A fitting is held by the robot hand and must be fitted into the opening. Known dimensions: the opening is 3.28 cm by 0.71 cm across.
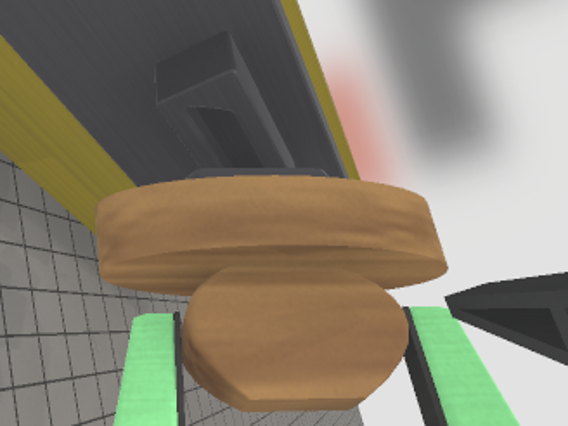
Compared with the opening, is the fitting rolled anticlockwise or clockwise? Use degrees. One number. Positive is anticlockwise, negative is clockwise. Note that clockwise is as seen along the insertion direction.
+58

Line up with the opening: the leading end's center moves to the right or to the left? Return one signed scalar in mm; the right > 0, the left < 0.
-2.9

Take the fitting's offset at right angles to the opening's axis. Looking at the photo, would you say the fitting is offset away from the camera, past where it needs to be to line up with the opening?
No

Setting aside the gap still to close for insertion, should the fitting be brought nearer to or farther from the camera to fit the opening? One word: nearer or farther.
farther

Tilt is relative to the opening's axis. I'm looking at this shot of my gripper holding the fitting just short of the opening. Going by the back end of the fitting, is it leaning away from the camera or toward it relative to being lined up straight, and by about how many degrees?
Away from the camera, 2°

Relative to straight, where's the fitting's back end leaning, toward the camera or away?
It's leaning away from the camera.
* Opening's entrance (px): (237, 158)
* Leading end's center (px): (257, 179)
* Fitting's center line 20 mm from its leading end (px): (276, 277)
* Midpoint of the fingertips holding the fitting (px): (287, 315)
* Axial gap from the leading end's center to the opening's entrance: 10.9 mm
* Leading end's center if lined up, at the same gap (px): (244, 200)
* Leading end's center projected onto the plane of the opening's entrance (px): (249, 136)
